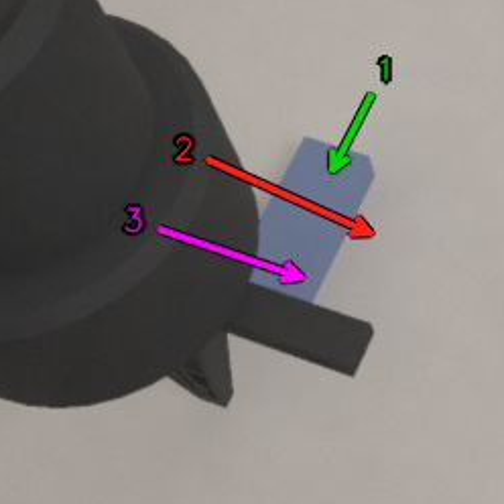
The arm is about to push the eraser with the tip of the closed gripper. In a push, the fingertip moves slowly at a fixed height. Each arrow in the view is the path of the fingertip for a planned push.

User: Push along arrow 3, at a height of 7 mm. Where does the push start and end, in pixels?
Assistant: From (160, 229) to (300, 277)

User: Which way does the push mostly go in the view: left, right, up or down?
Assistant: right

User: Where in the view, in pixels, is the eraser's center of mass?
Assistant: (302, 230)

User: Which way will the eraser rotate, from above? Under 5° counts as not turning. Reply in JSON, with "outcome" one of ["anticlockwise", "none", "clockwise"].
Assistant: {"outcome": "anticlockwise"}
